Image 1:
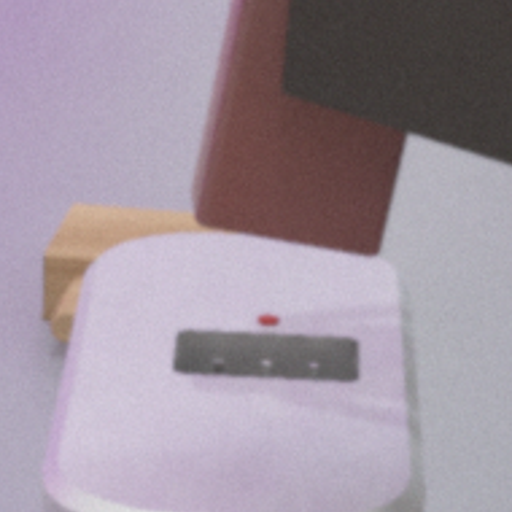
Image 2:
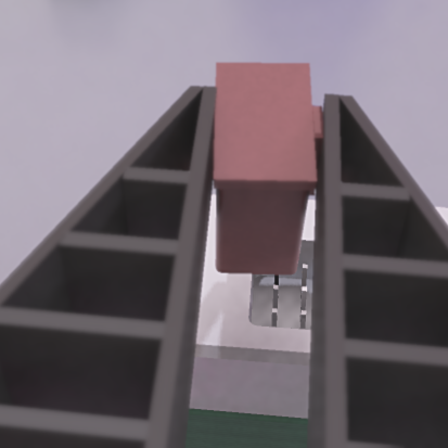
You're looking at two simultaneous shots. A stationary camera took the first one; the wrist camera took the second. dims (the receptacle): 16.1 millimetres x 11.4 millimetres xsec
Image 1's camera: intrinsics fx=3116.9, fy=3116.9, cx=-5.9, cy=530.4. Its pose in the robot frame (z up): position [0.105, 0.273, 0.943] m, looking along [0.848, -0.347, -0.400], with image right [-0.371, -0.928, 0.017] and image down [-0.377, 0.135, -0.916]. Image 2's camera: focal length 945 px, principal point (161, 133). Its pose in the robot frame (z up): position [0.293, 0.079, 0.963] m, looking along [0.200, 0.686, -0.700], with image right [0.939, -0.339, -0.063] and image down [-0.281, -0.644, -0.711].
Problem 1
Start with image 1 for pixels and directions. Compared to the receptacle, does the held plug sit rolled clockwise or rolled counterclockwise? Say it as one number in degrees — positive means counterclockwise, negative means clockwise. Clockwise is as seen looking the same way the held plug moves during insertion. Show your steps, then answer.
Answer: Across its leading end, its midline runs from (191, 208) to (374, 241)
Matched to the receptacle, that would run from (191, 206) to (374, 243)
So it's rolled about 4° counterclockwise
Final answer: 4

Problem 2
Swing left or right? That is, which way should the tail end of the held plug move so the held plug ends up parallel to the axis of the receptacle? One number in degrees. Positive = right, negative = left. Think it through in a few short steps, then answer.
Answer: Leading end at (283, 225)
10 mm back along its center line: (308, 110)
If it were straight, that would be at (289, 109)
The difference has a component of 19.4 px right
At about 12.16 px/mm, that's 19.4 / 12.16 = 1.6 mm
Its tail end leans asin(1.6 / 10) = 9° that way, so its leading end points left
Final answer: -9

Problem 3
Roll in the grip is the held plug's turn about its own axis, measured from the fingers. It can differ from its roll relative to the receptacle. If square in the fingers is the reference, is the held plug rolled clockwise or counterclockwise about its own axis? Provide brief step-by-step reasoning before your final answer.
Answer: Across its leading end, its midline runs from (191, 208) to (374, 241)
Square in the fingers, that would run from (191, 206) to (374, 243)
So it's rolled about 4° counterclockwise
Final answer: counterclockwise

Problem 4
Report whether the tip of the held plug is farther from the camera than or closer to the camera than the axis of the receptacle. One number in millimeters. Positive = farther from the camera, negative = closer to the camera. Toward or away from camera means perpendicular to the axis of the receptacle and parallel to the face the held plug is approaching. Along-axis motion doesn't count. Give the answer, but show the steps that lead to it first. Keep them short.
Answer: Image 1: leading end at (283, 225), receptacle at (266, 355)
Image 2: leading end at (255, 224), receptacle at (290, 281)
Let g be the gap along the axis, d the offset away from image 1's camera, and s the offset to the right in image 1
s ≈ 0.8 mm
In image 1 it looks 10.9 mm out along the axis: 0.94 g + 0.35 d = 10.9
In image 2 it looks -5.2 mm across the axis (right is positive): 1.0 d = -5.2
Solving: g = 13.5 mm, d = -5.2 mm
Final answer: -5.2
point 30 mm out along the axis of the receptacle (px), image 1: (285, 16)
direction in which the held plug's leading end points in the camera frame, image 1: [-0.18, 0.91, 0.37]
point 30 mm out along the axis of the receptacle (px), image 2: (298, 137)
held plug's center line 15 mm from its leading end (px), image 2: (260, 163)
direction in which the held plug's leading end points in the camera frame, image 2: [0.04, 0.59, 0.81]
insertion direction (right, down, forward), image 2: [0.06, 0.71, 0.70]
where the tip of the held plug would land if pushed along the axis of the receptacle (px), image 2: (254, 283)
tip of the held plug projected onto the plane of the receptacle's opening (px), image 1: (274, 376)
